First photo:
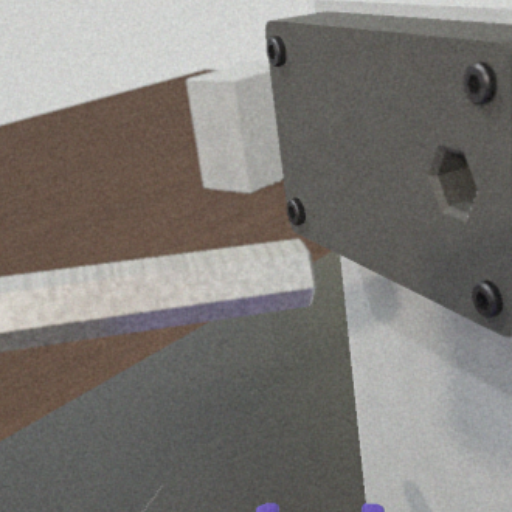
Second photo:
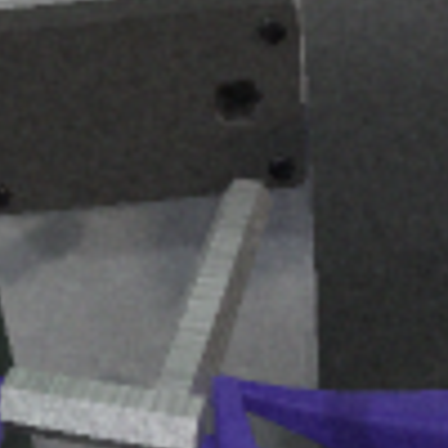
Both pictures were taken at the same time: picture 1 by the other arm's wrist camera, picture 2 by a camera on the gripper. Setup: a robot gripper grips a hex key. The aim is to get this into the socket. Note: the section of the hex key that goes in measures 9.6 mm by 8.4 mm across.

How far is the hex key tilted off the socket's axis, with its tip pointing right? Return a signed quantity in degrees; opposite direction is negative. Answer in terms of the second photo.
14

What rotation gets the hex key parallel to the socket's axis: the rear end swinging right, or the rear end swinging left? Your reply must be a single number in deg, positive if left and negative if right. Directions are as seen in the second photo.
-14

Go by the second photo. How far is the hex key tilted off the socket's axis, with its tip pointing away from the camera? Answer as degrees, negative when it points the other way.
5

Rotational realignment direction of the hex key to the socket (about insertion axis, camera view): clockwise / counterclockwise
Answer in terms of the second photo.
counterclockwise

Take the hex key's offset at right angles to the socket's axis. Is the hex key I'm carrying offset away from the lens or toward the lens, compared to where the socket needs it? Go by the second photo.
It's offset away from the lens.

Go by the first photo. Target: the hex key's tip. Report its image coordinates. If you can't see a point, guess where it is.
(308, 272)

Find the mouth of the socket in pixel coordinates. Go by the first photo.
(452, 183)

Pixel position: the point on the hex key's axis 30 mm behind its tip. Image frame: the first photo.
(90, 302)

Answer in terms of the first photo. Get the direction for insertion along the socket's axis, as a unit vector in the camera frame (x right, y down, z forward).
[0.86, -0.28, 0.43]

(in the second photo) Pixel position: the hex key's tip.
(248, 197)

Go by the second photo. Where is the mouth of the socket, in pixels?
(236, 103)

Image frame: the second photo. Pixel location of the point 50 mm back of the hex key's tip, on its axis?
(193, 352)

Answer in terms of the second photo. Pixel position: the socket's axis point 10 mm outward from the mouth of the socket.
(240, 125)

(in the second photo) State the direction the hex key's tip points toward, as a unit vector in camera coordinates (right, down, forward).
[0.25, -0.43, 0.87]

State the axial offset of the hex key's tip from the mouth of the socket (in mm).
25.7 mm

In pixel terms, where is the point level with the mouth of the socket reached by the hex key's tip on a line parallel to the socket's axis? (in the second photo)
(238, 133)

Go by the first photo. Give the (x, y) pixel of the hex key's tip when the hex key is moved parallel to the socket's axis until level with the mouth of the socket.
(453, 228)

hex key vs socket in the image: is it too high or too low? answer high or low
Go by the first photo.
low

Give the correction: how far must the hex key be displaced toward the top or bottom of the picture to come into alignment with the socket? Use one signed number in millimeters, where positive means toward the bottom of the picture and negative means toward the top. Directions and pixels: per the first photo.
-6.6 mm
